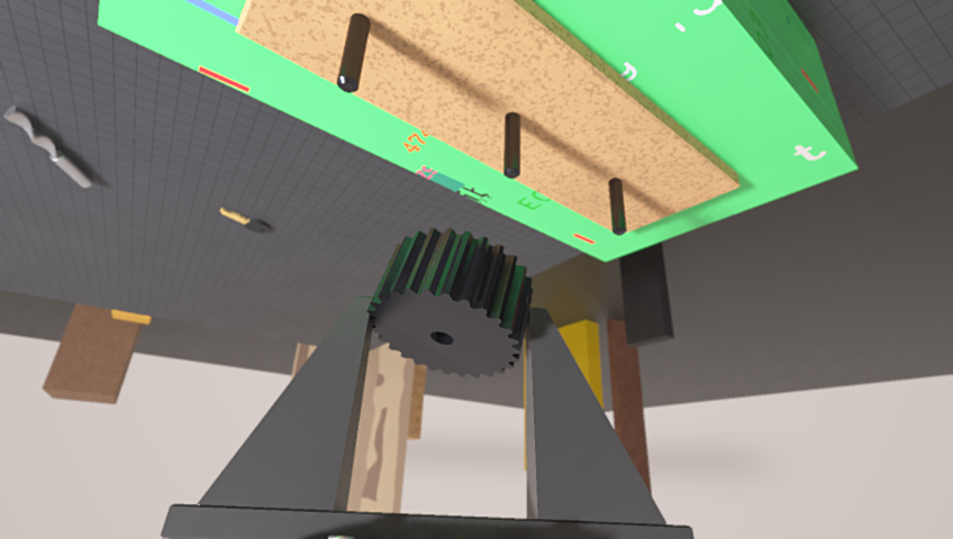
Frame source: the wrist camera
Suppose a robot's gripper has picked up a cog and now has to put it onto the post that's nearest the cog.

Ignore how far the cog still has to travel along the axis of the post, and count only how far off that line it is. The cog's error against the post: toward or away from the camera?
Toward
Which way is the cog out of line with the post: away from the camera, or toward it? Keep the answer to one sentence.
It is out of line toward the camera.
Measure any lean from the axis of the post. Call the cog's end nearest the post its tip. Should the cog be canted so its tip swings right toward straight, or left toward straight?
Left
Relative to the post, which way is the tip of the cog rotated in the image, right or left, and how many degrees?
Right, 11 degrees
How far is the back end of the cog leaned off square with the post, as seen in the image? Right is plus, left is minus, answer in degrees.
-11°
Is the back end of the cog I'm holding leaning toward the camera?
Yes.
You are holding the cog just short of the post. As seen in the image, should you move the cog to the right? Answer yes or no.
Yes
